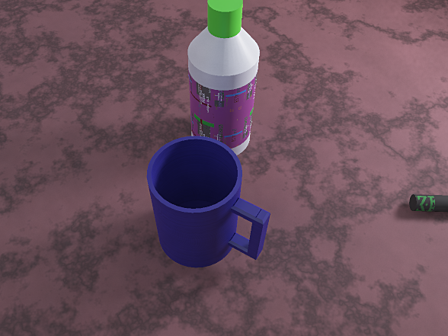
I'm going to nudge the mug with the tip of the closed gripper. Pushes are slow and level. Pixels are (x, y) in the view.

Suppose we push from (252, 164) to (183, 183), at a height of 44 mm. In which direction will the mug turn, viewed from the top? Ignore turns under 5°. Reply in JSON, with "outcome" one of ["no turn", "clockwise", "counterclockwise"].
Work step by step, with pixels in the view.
In the view, it goes mostly left.
The center of mass is at (202, 212).
The push's line passes above the center of mass.
Pushing left, above the center of mass, turns it counterclockwise.
Answer: {"outcome": "counterclockwise"}
